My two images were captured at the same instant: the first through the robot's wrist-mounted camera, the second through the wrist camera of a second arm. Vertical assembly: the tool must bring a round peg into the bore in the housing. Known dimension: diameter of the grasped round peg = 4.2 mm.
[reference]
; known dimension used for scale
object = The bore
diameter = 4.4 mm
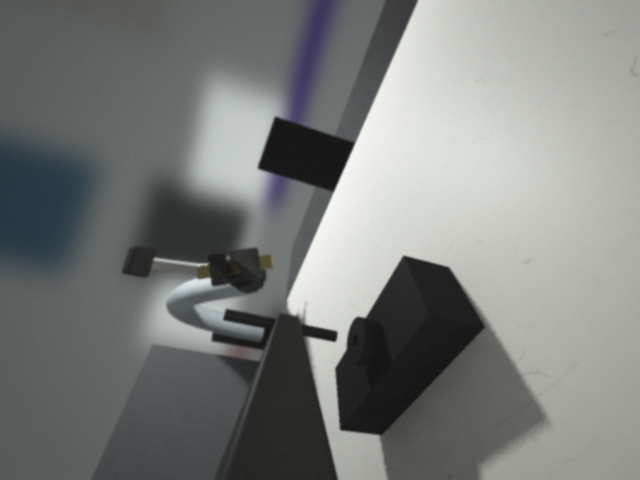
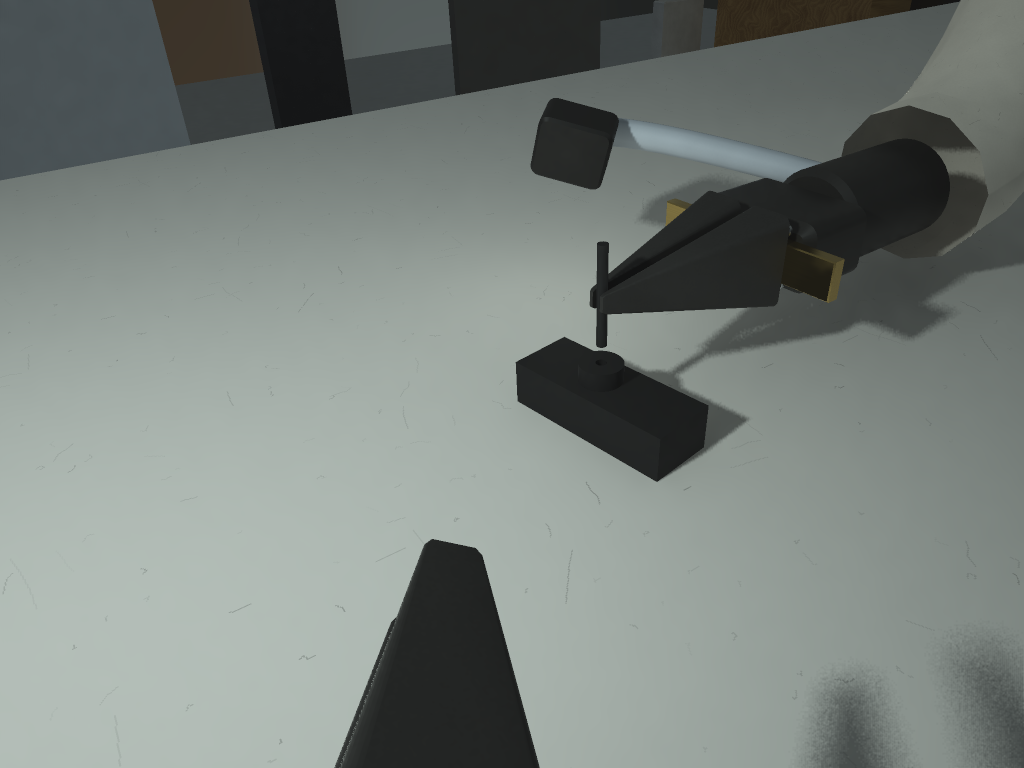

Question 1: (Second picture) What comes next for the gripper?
It's lined up and straight, so slide it straight in.
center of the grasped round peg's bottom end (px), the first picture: [335, 336]
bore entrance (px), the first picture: [355, 340]
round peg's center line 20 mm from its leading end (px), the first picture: [284, 326]
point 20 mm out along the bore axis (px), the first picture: [304, 330]
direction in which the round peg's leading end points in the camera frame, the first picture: [0.95, 0.25, 0.19]
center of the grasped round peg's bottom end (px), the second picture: [601, 345]
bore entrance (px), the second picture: [601, 362]
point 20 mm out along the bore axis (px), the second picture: [602, 317]
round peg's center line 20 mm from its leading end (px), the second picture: [602, 298]
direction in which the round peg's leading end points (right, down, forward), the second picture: [0.05, 0.84, 0.55]
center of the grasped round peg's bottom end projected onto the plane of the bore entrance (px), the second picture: [601, 362]
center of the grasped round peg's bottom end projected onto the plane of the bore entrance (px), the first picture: [355, 340]
